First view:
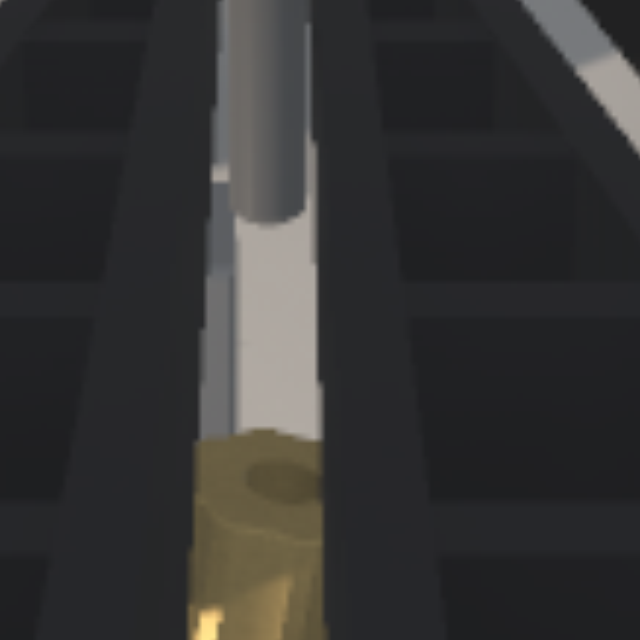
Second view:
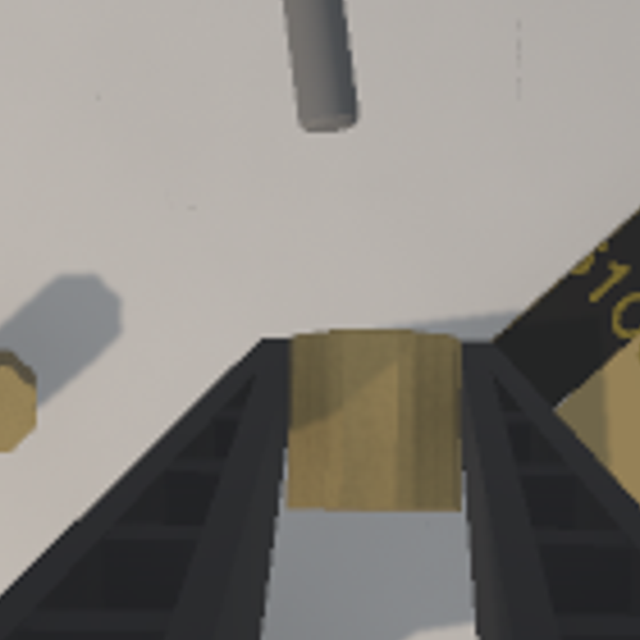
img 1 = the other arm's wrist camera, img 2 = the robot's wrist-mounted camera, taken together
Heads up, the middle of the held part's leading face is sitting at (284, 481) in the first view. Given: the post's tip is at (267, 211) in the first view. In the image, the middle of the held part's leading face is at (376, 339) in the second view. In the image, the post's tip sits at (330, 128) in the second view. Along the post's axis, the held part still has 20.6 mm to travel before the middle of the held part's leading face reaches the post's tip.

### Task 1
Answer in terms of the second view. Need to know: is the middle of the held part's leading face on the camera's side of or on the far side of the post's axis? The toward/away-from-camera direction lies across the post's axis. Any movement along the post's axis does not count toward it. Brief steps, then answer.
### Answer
The second view: leading end at (376, 339), post at (330, 128)
The first view: leading end at (284, 481), post at (267, 211)
Let g be the gap along the axis, d the offset away from the second view's camera, and s the offset to the right in the second view
s ≈ 1.7 mm
In the second view it looks 19.6 mm out along the axis: 0.98 g + 0.18 d = 19.6
In the first view it looks 20.2 mm out along the axis: 0.9 g - 0.44 d + 0.06 s = 20.2
Solving: g = 20.6 mm, d = -3.5 mm
Answer: camera's side

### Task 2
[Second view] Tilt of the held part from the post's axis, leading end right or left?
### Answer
right
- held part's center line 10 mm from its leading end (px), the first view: (264, 596)
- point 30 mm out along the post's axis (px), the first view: (268, 559)
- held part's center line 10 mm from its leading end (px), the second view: (375, 447)
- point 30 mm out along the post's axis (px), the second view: (372, 442)
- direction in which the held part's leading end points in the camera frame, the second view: [0.01, -0.99, 0.12]
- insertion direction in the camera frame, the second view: [-0.13, -0.99, 0.07]
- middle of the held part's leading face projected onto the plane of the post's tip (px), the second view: (347, 118)
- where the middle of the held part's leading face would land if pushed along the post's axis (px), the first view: (284, 234)

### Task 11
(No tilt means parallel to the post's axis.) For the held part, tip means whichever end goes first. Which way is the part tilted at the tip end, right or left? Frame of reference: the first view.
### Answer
Right

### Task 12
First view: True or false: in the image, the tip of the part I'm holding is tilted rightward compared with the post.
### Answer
True

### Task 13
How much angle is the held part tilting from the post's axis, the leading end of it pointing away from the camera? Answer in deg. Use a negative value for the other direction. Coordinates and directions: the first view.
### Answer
2
